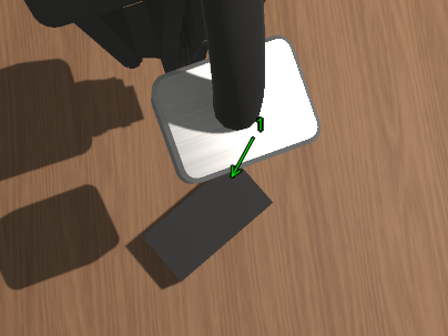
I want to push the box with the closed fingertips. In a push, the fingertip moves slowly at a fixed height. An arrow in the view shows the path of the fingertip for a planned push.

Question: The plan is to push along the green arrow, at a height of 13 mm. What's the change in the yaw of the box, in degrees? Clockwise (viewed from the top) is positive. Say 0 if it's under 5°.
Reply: 0
